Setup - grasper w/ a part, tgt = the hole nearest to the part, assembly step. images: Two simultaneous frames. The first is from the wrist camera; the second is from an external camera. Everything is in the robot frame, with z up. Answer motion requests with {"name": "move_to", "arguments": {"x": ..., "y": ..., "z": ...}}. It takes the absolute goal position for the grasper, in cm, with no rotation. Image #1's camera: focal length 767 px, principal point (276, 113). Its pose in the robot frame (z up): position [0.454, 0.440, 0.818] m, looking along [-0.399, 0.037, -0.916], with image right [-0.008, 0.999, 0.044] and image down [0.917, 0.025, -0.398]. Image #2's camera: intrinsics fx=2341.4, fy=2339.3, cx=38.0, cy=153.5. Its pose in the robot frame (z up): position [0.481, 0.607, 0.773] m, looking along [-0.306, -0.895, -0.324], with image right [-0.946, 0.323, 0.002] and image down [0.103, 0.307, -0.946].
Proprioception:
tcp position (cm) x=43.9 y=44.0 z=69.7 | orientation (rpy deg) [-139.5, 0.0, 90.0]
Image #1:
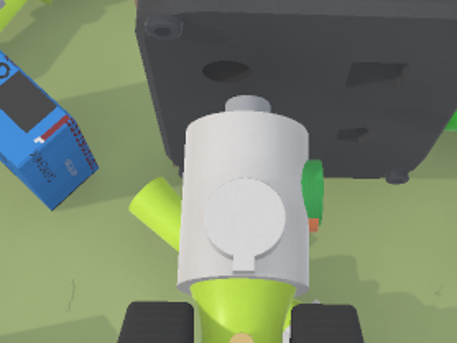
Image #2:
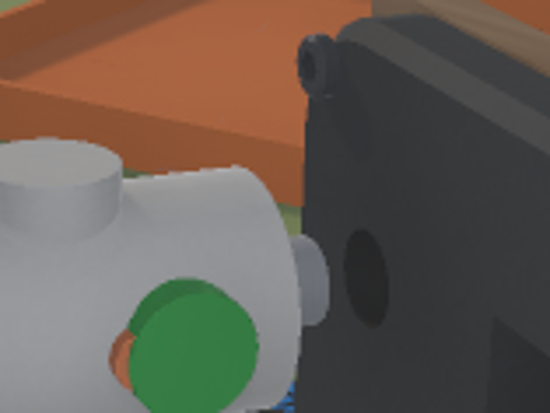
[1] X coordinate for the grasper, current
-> 43.9 cm
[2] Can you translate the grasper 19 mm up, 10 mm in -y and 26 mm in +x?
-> {"name": "move_to", "arguments": {"x": 46.5, "y": 43.0, "z": 71.6}}
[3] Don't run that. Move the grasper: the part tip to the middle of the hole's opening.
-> {"name": "move_to", "arguments": {"x": 43.2, "y": 43.6, "z": 69.5}}
